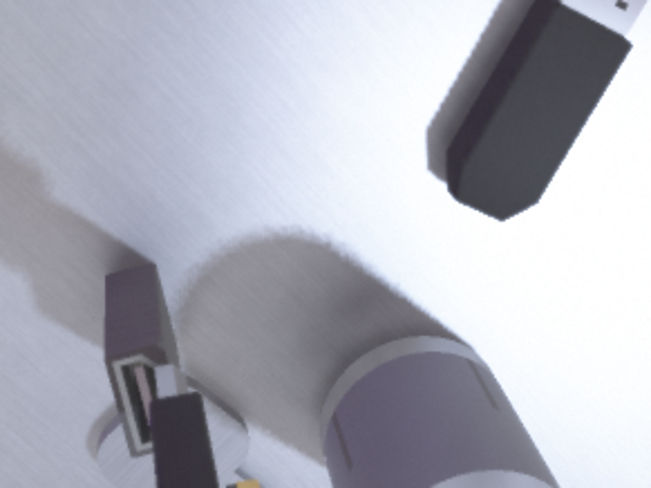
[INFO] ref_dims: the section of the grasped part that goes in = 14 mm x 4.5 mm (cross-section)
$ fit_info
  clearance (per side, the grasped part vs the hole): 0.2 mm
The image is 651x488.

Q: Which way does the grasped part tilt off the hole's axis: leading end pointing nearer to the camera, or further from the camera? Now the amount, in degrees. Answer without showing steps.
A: further, 0.8 deg
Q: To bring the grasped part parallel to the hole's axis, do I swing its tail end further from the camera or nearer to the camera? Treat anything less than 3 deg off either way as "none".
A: none
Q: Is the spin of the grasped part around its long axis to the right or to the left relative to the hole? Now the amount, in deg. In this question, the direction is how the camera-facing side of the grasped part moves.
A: right, 8.0 deg
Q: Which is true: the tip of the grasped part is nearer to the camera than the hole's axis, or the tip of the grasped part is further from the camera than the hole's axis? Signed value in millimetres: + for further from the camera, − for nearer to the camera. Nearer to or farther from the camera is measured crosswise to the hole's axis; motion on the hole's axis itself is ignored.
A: -0.6
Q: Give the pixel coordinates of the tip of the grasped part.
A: (173, 404)
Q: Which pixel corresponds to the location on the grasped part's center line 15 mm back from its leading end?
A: (183, 475)
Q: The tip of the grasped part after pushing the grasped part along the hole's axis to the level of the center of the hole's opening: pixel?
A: (172, 394)
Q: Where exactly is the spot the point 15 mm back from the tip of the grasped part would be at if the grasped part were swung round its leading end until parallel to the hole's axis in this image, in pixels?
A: (179, 477)
